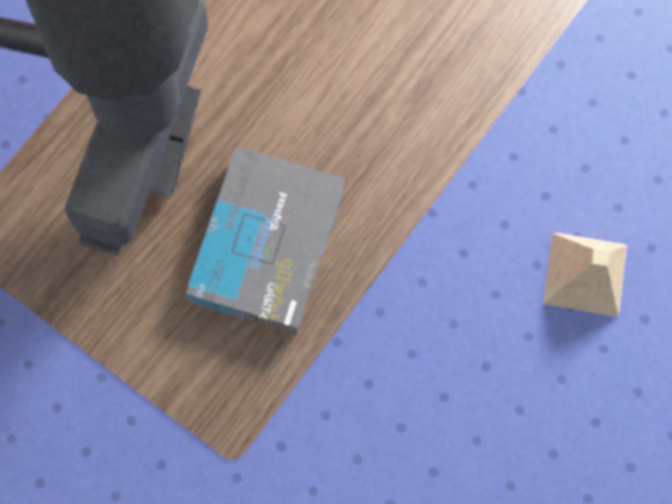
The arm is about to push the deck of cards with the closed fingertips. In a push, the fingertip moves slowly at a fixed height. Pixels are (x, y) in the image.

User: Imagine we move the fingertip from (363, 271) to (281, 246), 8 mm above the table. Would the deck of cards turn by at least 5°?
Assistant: No
